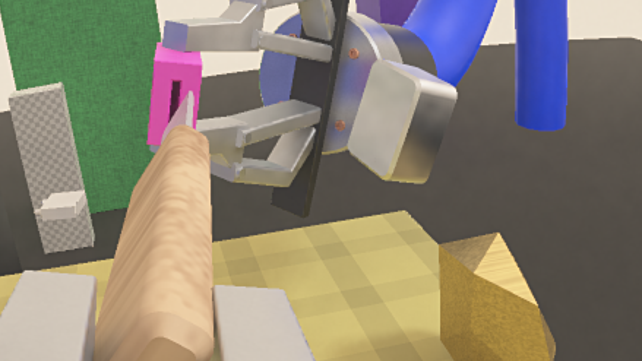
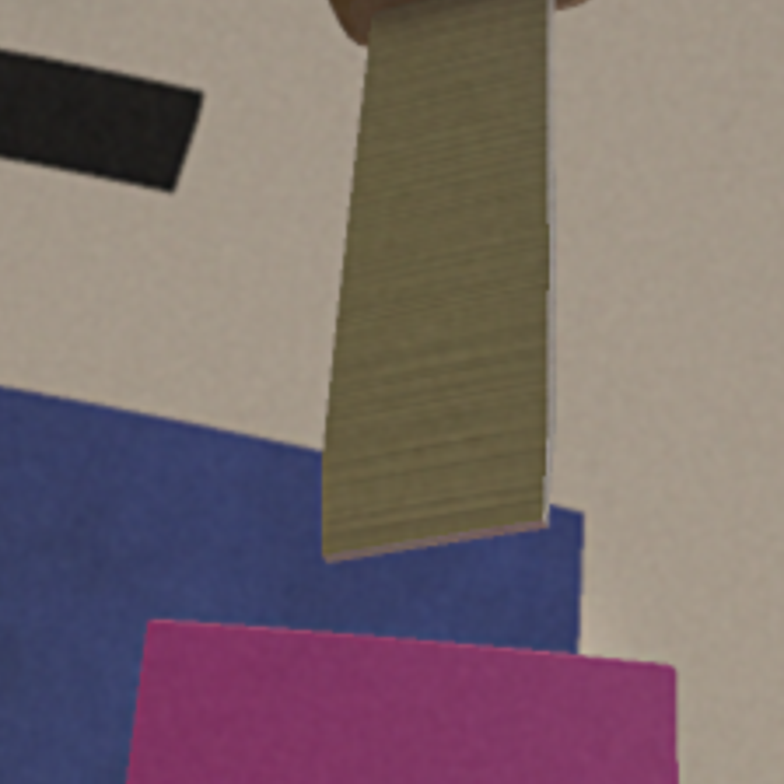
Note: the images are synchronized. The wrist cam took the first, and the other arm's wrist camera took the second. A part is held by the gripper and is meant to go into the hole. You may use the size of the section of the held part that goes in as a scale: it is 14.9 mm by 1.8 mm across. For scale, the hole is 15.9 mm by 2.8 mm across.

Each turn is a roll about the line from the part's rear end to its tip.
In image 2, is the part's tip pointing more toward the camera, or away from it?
toward
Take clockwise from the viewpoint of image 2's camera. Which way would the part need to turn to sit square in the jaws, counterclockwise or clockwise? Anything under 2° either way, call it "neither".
clockwise
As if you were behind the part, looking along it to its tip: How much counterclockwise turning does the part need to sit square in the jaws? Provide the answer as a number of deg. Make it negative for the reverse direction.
26
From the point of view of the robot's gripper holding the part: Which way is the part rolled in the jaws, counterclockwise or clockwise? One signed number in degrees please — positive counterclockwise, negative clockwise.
-26
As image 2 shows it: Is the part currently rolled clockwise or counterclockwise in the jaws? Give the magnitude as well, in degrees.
26° counterclockwise
